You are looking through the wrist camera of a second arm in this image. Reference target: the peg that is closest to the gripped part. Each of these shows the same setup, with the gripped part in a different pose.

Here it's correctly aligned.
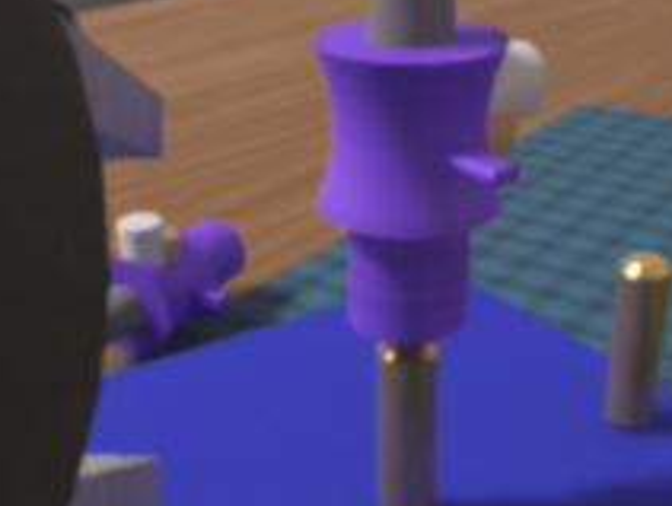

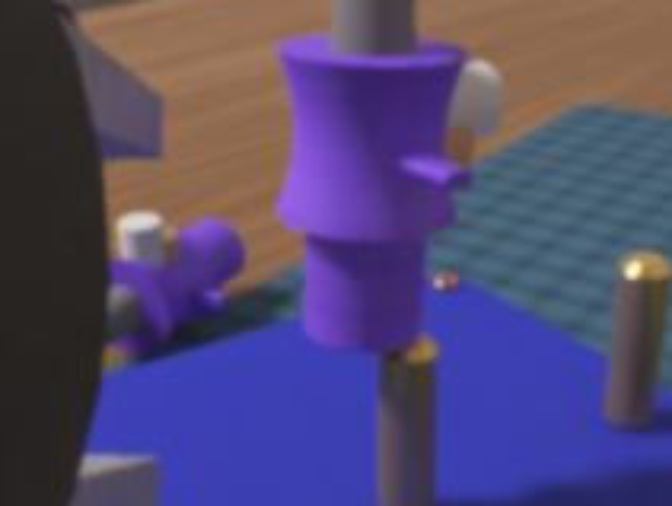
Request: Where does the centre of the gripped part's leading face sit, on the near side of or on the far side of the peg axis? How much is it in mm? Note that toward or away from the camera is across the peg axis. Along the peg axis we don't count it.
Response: 0 mm
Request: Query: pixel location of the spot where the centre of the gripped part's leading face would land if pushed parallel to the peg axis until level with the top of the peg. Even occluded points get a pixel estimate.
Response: [363, 338]

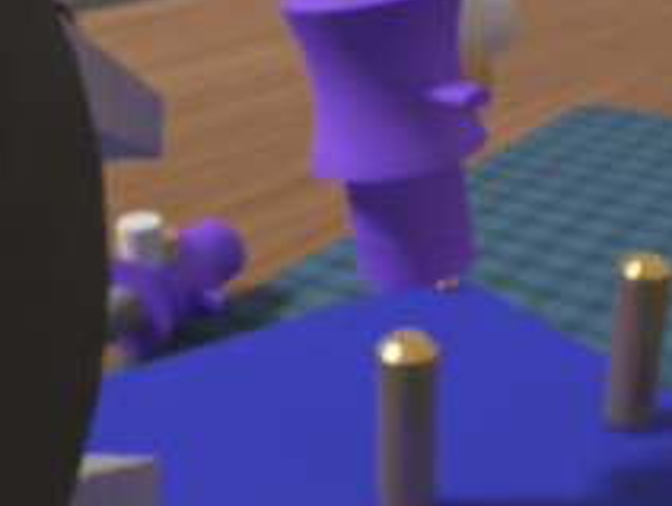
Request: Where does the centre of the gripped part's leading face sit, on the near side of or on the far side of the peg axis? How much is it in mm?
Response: far side, 6 mm
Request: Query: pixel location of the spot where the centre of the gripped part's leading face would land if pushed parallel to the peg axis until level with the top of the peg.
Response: [418, 319]

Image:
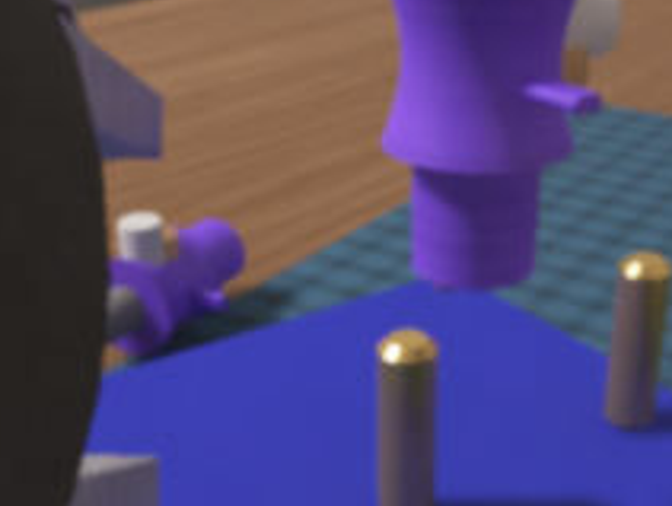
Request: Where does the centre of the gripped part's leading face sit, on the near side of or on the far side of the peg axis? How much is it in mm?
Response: near side, 1 mm
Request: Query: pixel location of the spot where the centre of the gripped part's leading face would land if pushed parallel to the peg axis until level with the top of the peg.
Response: [469, 345]

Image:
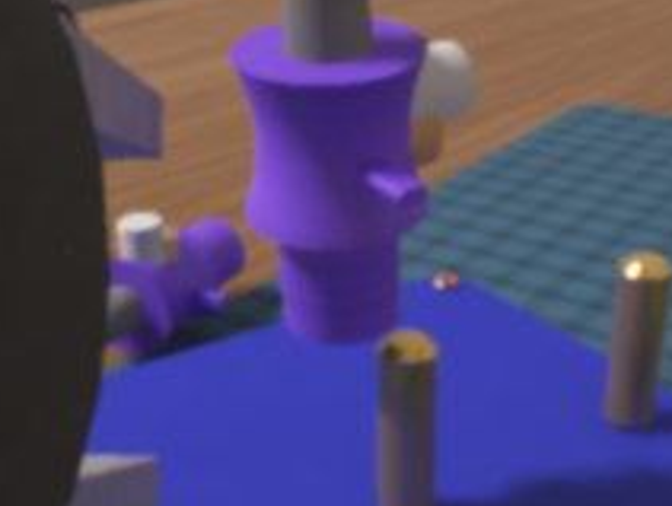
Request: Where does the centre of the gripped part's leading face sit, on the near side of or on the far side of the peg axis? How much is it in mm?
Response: far side, 2 mm
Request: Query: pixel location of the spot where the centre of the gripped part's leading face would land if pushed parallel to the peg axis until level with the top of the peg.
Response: [342, 331]

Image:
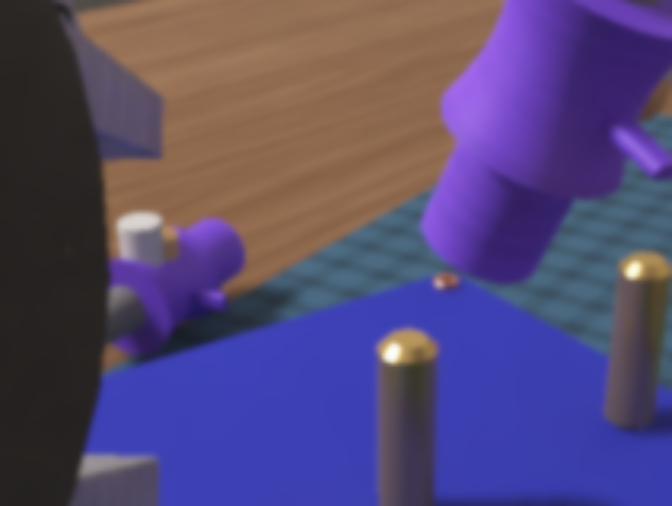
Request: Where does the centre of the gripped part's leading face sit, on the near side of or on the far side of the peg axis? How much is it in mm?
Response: near side, 2 mm
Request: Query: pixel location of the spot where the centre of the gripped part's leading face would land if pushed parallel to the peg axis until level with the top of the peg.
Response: [474, 346]

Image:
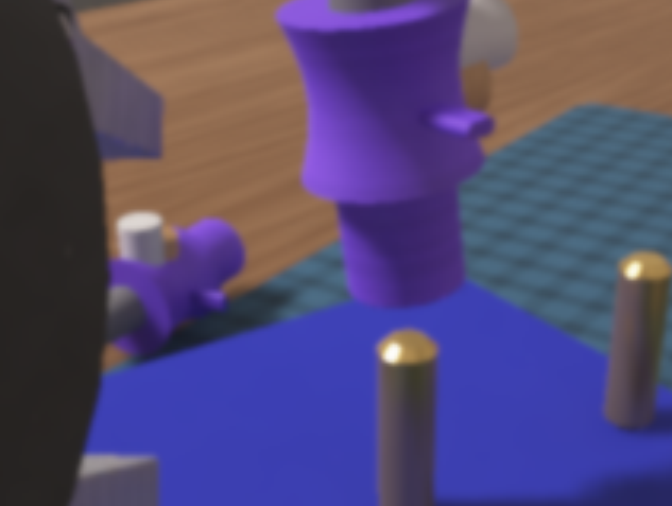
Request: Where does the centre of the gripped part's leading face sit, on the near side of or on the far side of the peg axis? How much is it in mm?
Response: far side, 3 mm
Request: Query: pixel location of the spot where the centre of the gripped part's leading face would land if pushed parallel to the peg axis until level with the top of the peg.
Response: [406, 330]

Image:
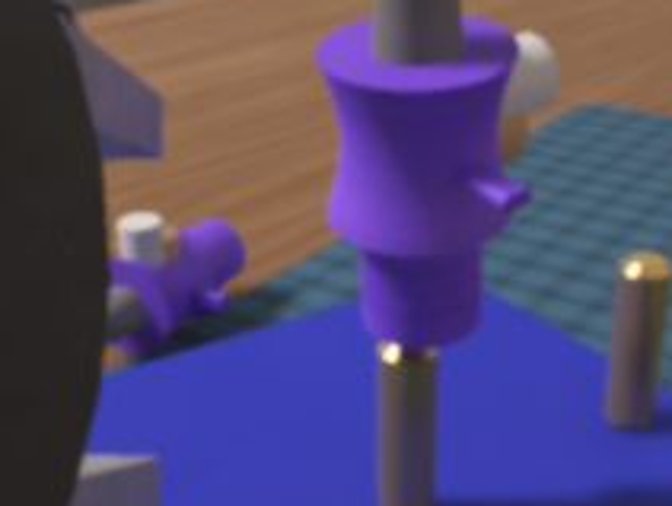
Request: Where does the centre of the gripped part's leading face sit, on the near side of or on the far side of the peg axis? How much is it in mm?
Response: 0 mm
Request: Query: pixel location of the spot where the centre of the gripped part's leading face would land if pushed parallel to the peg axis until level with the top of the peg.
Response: [421, 339]
